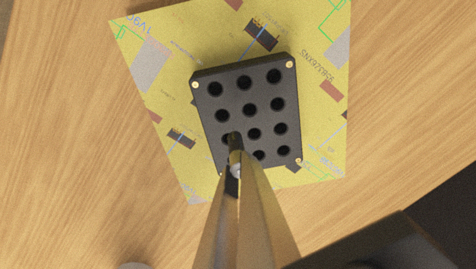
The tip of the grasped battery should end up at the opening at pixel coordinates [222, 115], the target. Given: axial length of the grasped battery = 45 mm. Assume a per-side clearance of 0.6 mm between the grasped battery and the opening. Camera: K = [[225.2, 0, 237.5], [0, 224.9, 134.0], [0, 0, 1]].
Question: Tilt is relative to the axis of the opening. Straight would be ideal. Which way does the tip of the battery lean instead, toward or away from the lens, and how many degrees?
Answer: Away from the lens, 5°
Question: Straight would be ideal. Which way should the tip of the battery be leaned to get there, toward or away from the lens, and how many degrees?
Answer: Toward the lens, 5°
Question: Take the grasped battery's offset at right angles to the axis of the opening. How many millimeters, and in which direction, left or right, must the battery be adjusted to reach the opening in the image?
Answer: 10 mm, left
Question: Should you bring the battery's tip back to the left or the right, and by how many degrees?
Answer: The right, 2°
